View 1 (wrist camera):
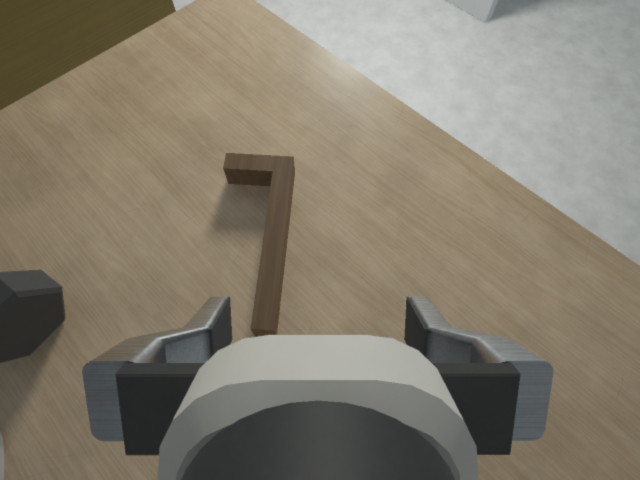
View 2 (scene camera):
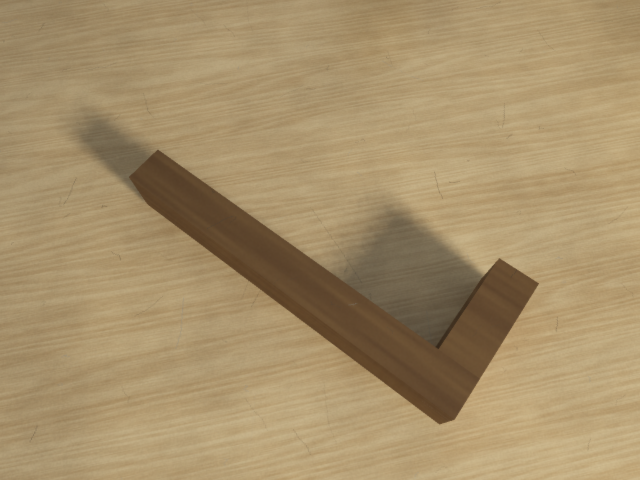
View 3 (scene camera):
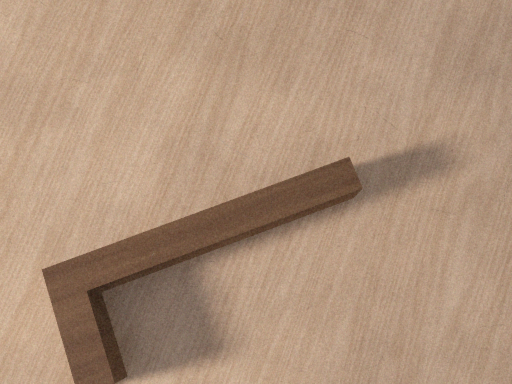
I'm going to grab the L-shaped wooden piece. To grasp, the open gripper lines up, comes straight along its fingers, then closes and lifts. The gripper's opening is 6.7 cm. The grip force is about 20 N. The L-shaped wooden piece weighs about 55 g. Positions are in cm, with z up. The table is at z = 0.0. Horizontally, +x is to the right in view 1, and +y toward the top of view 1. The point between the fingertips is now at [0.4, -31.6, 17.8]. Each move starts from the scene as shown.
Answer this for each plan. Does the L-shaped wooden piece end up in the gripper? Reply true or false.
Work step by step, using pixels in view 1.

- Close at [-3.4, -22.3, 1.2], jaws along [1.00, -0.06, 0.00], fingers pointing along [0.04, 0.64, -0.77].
Open fingertips: [233, 261] and [312, 266]
Their height above the table: 1.2 cm
Way in: clear.
The fingers overlap it by 2.5 cm from their tips.
Width at the pads: 1.7 cm
Once gripped, the pads press on it head-on.
Weight: about 55 g
Center of mass: [269, 224]
The pads can hold that.
Answer: true

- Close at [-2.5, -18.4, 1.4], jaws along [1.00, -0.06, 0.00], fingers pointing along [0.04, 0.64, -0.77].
Open fingertips: [247, 220] and [323, 224]
Their height above the table: 1.4 cm
Way in: clear.
The fingers overlap it by 2.2 cm from their tips.
Width at the pads: 1.7 cm
Once gripped, the pads press on it head-on.
Weight: about 55 g
Center of mass: [269, 224]
The pads can hold that.
Answer: true

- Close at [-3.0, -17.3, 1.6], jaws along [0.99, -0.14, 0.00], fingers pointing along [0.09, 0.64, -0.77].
Open fingertips: [243, 205] and [317, 214]
Their height above the table: 1.6 cm
Way in: clear.
The fingers overlap it by 2.0 cm from their tips.
Width at the pads: 1.9 cm
Once gripped, the pads press on it head-on.
Weight: about 55 g
Center of mass: [269, 224]
The pads can hold that.
Answer: true

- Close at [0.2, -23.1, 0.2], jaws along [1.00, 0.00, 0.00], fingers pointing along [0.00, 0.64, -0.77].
Open fingertips: [276, 277] and [354, 277]
Their height above the table: 0.2 cm
Way in: a finger hits the L-shaped wooden piece at [268, 304].
Answer: false

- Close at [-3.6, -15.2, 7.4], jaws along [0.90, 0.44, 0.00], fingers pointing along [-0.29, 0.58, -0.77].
Open fingertips: [227, 165] and [306, 135]
Their height above the table: 7.4 cm
Way in: clear.
Between the pads: nothing. They close 5.7 cm short of it.
Answer: false

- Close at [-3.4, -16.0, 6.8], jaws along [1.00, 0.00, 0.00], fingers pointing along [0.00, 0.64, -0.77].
Open fingertips: [227, 162] and [312, 162]
Their height above the table: 6.8 cm
Way in: clear.
Between the pads: nothing. They close 4.9 cm short of it.
Answer: false

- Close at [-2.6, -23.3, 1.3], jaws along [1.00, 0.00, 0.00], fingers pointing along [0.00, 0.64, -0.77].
Open fingertips: [241, 274] and [322, 274]
Their height above the table: 1.3 cm
Way in: clear.
The fingers overlap it by 2.3 cm from their tips.
Width at the pads: 1.7 cm
Once gripped, the pads press on it head-on.
Weight: about 55 g
Center of mass: [269, 224]
The pads can hold that.
Answer: true

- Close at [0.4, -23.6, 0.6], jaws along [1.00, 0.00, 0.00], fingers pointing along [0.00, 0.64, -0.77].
Open fingertips: [278, 281] and [357, 281]
Their height above the table: 0.6 cm
Way in: a finger hits the L-shaped wooden piece at [271, 305].
Answer: false
